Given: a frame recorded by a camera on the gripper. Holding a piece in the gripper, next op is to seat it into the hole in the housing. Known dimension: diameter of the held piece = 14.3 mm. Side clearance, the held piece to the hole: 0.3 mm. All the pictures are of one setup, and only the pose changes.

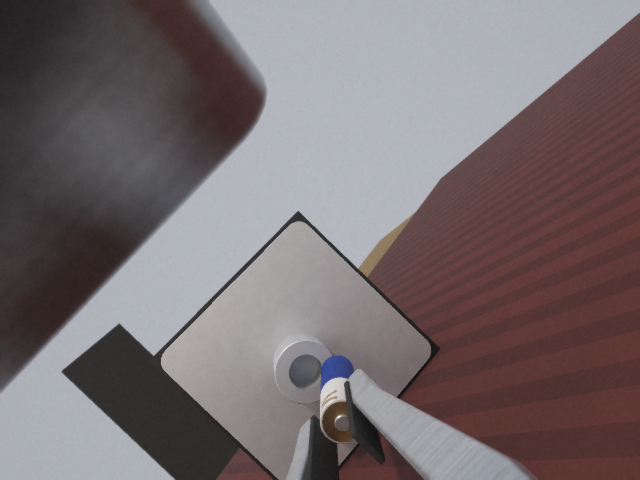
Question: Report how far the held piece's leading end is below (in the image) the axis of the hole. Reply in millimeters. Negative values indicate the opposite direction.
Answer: -0.5
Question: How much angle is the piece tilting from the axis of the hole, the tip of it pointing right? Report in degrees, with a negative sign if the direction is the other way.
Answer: +8
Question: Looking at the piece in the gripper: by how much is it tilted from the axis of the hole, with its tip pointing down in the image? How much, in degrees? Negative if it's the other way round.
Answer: -7
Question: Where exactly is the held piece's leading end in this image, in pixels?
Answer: x=337, y=371

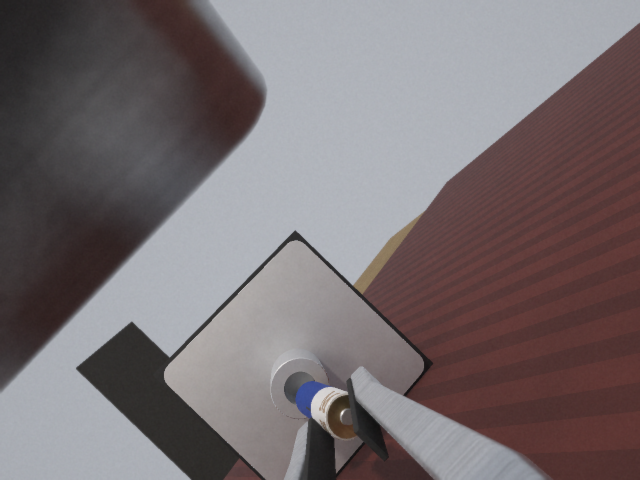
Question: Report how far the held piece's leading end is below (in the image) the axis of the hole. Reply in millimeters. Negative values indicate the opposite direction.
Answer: +1.3
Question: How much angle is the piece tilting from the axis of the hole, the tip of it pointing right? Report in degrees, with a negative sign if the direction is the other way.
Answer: -8
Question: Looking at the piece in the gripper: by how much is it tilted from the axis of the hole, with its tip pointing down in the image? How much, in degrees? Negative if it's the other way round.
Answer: +8
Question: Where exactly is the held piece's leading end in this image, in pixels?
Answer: x=311, y=398

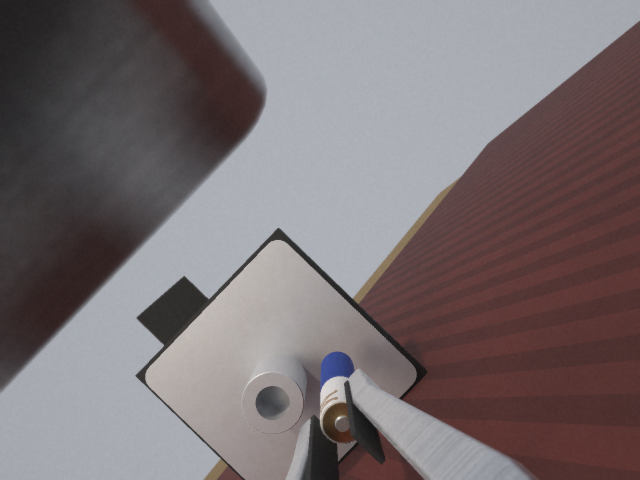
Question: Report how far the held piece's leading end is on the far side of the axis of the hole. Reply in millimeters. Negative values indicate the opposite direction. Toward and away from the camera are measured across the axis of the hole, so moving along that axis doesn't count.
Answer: -19.4
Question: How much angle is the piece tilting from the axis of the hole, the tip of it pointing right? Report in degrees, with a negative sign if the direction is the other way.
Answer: -1
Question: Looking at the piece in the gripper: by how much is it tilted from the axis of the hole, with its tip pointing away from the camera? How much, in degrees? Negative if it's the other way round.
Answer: -2
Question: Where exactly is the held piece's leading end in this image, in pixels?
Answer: x=337, y=367

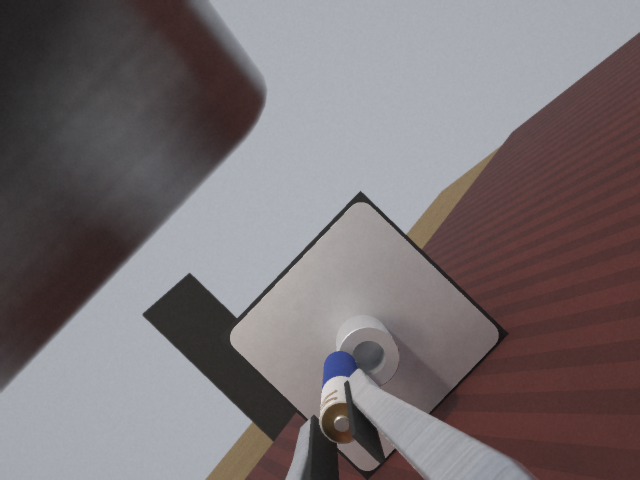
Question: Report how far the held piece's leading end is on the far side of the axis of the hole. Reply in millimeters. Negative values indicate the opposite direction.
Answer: +0.1
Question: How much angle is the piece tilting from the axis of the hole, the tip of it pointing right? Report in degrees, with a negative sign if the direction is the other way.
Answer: +2
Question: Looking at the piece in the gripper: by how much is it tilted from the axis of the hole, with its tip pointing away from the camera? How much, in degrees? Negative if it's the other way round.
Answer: -2
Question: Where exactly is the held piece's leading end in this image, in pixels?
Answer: x=340, y=366

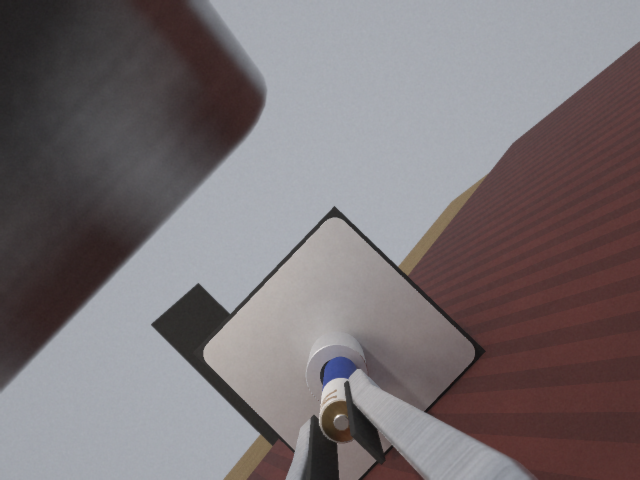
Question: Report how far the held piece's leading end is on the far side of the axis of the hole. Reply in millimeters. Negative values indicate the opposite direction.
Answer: -1.2
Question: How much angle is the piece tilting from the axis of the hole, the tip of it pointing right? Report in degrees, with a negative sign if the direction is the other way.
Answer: 0
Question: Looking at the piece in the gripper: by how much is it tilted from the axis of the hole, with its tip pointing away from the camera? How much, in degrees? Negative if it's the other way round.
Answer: 0
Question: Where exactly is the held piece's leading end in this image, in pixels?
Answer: x=340, y=372

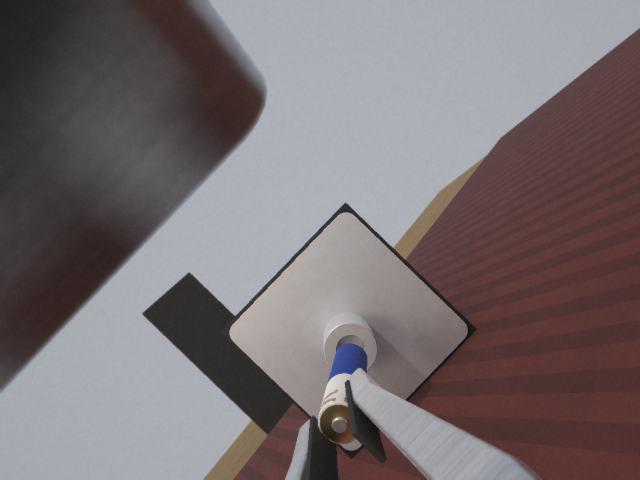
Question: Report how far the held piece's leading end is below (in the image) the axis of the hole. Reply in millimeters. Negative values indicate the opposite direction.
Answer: -4.1
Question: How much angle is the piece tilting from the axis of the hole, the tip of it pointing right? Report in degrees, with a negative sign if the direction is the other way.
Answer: +8
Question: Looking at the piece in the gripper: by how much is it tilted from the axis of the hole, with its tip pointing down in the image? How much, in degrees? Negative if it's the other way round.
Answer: -7
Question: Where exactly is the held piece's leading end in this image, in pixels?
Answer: x=351, y=359

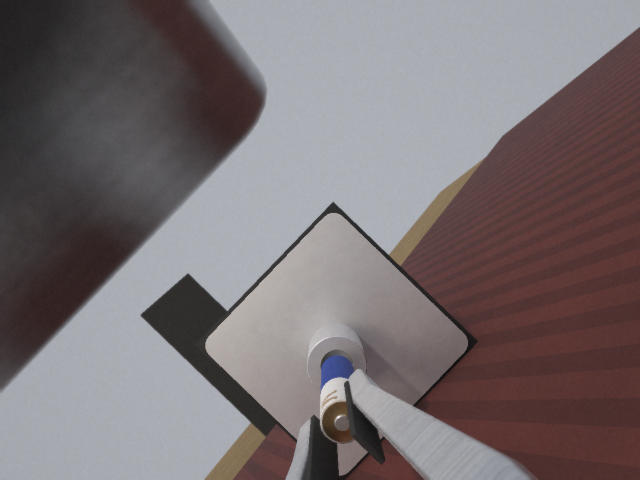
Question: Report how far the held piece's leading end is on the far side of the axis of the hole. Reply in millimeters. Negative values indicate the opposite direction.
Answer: 0.0
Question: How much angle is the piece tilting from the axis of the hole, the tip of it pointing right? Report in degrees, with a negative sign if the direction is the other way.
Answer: 0
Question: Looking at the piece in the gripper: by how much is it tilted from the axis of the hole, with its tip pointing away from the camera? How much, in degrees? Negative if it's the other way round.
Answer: 0
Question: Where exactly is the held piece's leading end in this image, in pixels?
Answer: x=337, y=371

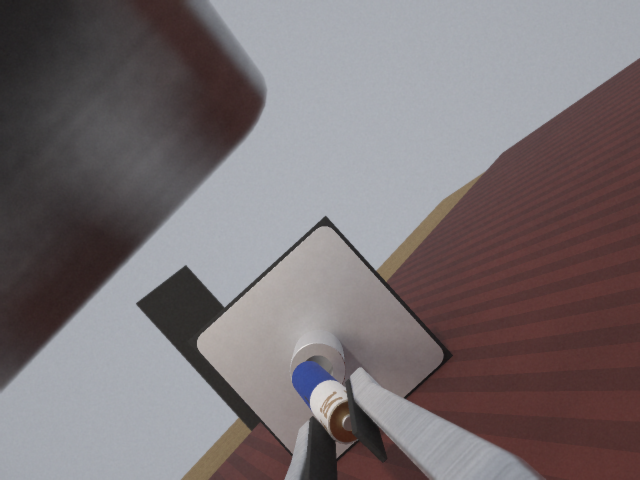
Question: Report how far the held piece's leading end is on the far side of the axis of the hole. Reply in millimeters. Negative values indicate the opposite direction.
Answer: -4.1
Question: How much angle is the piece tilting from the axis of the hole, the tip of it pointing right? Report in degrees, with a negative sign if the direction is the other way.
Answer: -17
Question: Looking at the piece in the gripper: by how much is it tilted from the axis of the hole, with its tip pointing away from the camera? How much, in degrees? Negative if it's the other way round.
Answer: +4
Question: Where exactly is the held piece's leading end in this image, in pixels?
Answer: x=307, y=377
